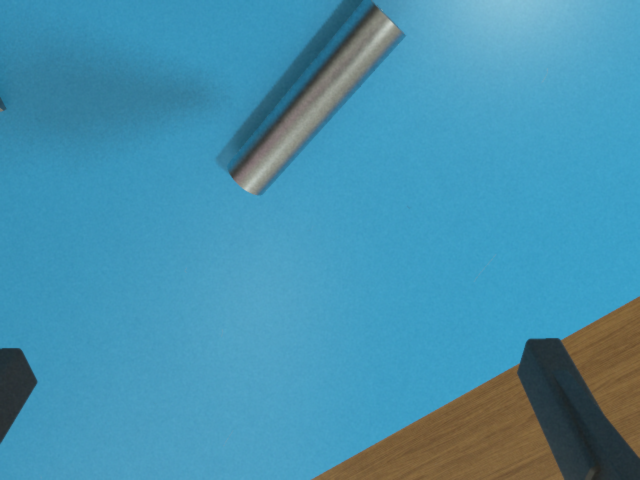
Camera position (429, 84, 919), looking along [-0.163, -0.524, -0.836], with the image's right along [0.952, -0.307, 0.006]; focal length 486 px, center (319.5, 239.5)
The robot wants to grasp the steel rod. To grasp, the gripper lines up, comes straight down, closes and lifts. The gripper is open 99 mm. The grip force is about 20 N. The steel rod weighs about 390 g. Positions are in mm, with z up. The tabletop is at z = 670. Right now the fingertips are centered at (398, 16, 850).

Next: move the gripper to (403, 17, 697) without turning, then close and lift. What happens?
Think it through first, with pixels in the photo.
Open fingertips: (201, 109) and (414, 104)
Their height above the table: 27 mm
Way in: clear.
Between the pads: nothing. They close 2 mm short of it.
Answer: The fingers miss it, and close on air.
